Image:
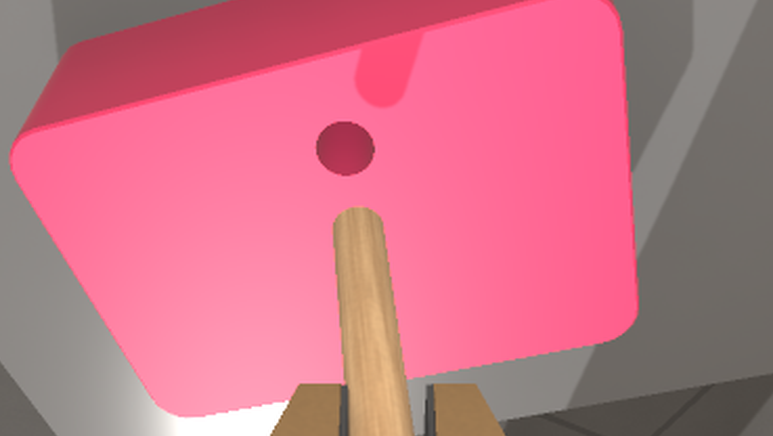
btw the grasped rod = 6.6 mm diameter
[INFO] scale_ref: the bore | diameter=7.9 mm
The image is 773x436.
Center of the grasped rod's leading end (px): (358, 228)
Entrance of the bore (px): (345, 149)
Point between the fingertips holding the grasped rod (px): (387, 404)
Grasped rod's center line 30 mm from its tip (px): (376, 392)
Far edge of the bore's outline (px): (344, 175)
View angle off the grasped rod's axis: 34.1°
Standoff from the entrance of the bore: 1.22 cm
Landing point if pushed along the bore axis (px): (360, 178)
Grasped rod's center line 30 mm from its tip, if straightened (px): (351, 390)
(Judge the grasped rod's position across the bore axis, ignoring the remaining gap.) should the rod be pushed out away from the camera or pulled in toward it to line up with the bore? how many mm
pulled in toward the camera, 4.2 mm
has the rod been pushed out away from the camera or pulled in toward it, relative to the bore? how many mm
pushed out away from the camera, 4.2 mm
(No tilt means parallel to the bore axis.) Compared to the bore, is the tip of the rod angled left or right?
Left.
